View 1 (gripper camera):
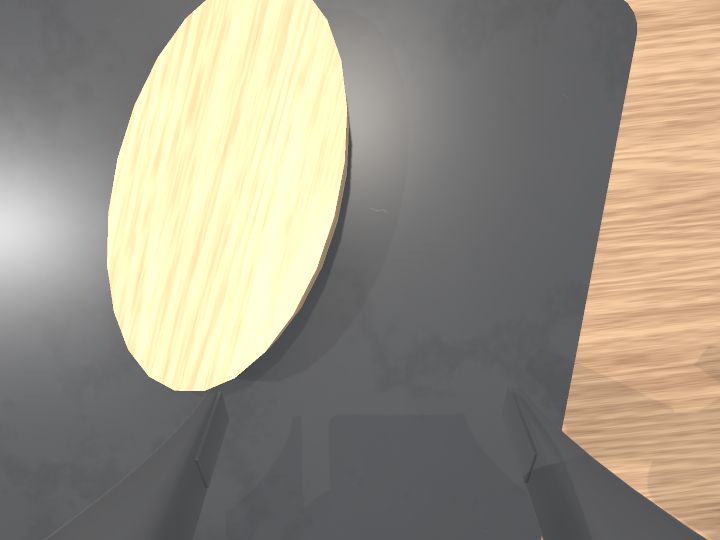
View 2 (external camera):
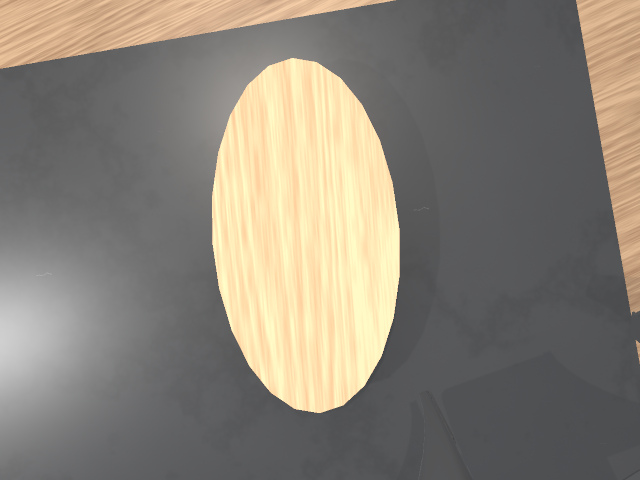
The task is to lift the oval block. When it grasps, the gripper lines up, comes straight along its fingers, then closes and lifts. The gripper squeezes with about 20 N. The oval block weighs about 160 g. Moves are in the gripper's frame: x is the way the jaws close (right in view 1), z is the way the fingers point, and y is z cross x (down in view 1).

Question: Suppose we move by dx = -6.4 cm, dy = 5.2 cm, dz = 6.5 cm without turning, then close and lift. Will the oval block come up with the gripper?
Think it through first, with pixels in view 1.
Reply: Open fingertips: (135, 367) and (287, 365)
Their height above the table: 1.3 cm
Way in: clear.
The fingers overlap it by 1.3 cm from their tips.
They meet a corner or a slope.
That's too steep for friction to hold.
Answer: No
